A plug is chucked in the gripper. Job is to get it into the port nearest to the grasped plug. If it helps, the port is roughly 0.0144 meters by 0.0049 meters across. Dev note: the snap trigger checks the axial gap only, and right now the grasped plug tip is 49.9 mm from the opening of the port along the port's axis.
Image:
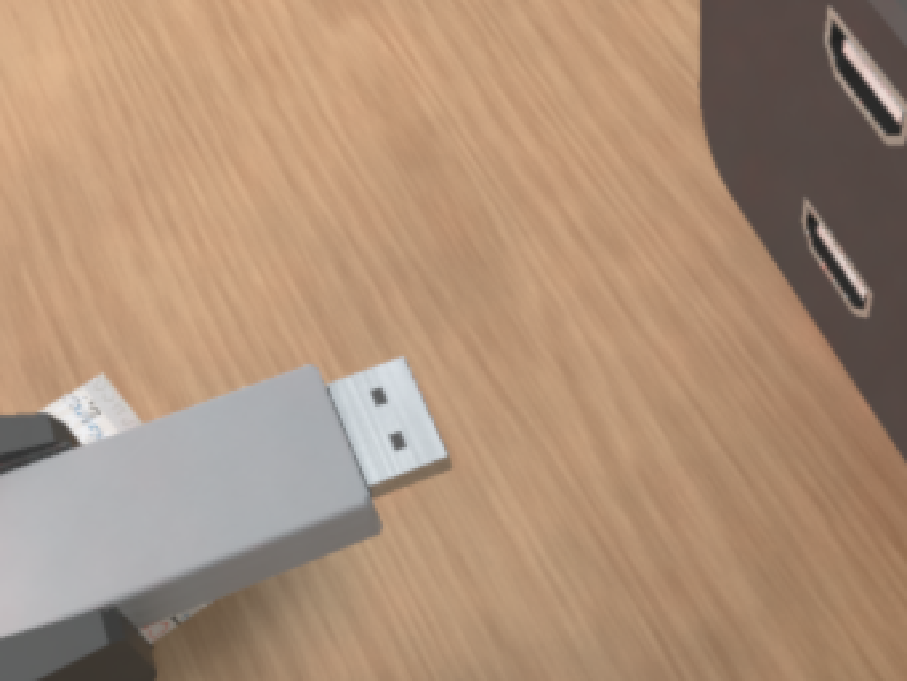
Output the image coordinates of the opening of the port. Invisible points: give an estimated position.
[835, 263]
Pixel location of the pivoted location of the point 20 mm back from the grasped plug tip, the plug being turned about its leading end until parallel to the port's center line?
[248, 484]
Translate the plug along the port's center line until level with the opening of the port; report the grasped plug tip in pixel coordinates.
[835, 264]
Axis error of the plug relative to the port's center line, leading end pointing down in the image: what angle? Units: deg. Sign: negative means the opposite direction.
0
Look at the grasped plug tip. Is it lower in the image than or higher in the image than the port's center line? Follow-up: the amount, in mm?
0 mm
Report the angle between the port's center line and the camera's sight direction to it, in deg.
67
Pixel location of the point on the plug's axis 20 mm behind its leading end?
[248, 484]
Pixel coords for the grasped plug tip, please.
[430, 415]
